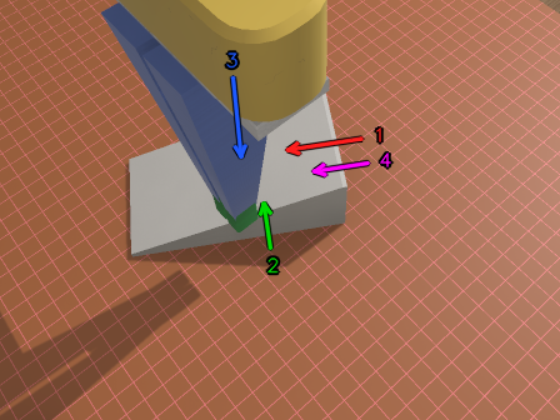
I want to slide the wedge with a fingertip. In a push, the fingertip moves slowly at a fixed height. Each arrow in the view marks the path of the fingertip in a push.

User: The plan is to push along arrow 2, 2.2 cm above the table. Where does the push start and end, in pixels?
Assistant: From (270, 248) to (264, 203)

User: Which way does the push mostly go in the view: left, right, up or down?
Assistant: up

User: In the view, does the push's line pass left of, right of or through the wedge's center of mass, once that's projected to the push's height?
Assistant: Through it

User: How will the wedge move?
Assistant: It slides along with almost no turn.
